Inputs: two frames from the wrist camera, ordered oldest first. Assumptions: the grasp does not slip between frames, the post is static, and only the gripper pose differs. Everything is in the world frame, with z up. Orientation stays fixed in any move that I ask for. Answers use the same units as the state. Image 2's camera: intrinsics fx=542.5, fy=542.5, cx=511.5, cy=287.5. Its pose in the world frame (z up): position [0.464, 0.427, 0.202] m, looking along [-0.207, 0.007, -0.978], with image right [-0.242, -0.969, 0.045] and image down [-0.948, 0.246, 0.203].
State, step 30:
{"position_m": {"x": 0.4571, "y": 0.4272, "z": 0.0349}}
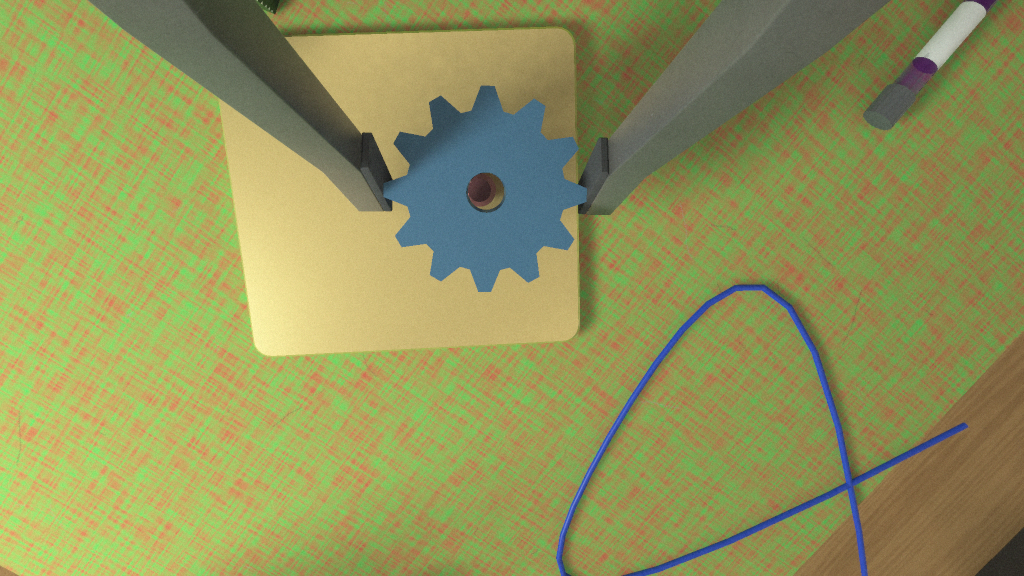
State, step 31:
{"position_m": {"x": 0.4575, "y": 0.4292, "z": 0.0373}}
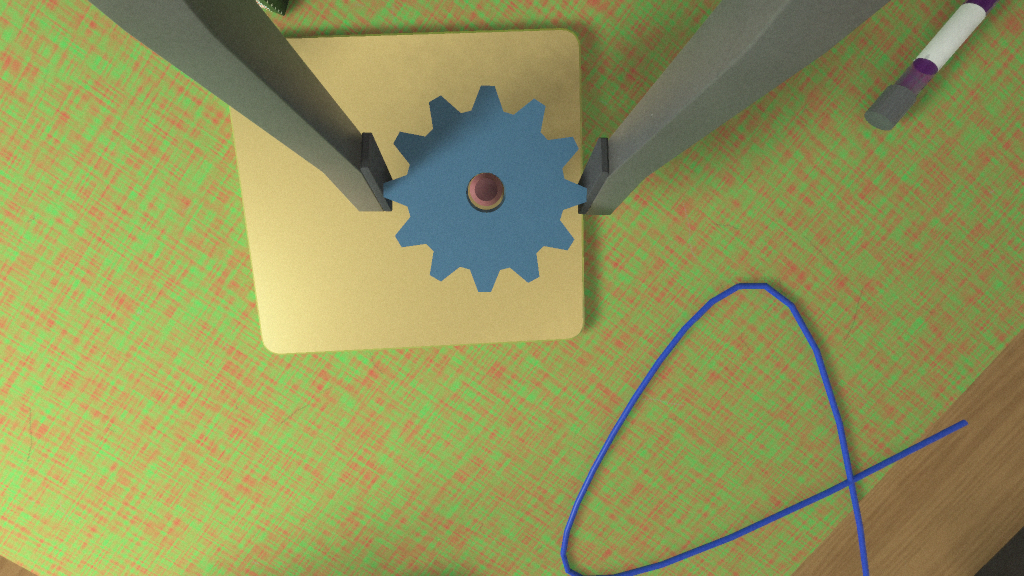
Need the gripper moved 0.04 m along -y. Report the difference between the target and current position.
{"x": 0.0000, "y": -0.0400, "z": 0.0000}
